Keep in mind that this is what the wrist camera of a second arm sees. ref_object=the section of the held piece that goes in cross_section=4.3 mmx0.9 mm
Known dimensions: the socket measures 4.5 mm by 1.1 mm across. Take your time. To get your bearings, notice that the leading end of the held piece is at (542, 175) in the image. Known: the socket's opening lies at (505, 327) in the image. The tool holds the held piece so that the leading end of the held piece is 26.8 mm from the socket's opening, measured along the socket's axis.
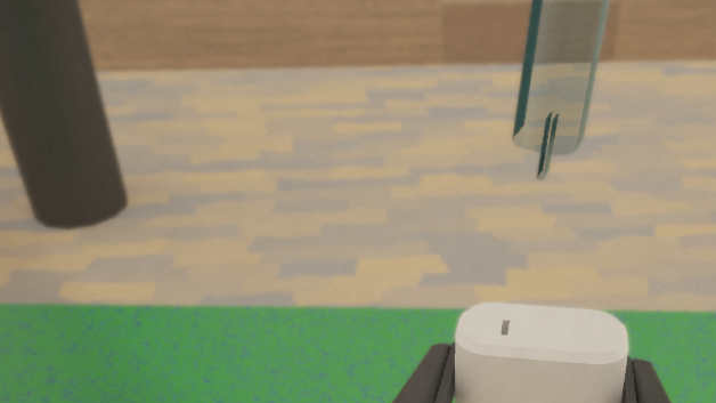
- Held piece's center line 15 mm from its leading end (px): (562, 57)
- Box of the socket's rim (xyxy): [500, 319, 509, 335]
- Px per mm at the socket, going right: 6.6
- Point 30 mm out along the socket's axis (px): (514, 135)
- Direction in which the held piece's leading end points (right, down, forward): [-0.10, 0.86, 0.50]
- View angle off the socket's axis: 59°
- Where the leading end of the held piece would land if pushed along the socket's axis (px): (530, 351)
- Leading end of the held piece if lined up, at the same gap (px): (513, 157)
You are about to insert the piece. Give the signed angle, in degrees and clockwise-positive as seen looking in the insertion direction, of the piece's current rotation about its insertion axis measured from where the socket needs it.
+10°
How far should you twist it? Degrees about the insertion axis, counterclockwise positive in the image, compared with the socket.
+10
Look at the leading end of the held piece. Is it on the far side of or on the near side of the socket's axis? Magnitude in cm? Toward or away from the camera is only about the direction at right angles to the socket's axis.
Near side, 0.64 cm
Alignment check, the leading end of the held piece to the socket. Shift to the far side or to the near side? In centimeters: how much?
Far side, 0.64 cm
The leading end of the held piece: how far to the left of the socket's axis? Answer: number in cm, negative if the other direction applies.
-0.40
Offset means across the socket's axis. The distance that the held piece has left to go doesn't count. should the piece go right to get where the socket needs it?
no
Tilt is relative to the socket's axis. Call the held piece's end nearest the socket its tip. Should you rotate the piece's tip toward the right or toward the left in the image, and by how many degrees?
Toward the right, 5°
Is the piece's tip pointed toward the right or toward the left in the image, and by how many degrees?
Toward the left, 5°
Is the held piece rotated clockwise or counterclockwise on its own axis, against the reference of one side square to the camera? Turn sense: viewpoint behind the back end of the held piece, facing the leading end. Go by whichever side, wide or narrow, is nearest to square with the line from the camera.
Clockwise
